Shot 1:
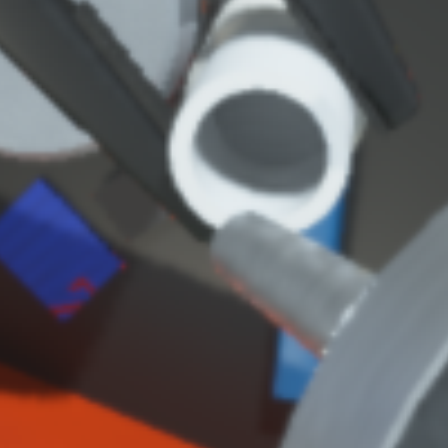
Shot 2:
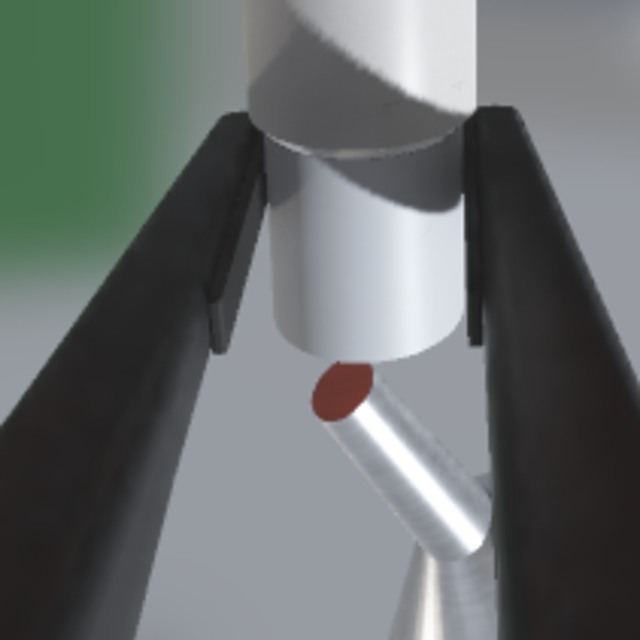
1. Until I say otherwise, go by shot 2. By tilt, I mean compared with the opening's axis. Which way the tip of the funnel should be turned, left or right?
It should be turned to the right.
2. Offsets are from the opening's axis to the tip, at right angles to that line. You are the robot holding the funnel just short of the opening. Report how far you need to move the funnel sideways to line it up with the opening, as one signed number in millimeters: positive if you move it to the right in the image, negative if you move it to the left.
+3.4 mm
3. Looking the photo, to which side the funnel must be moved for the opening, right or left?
Right
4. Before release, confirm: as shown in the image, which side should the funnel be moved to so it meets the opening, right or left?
Right
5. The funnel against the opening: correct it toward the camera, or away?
toward the camera
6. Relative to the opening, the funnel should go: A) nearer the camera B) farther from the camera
A
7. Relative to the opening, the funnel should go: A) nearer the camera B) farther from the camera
A
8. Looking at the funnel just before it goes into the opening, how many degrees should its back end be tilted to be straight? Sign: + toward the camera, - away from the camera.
+15°
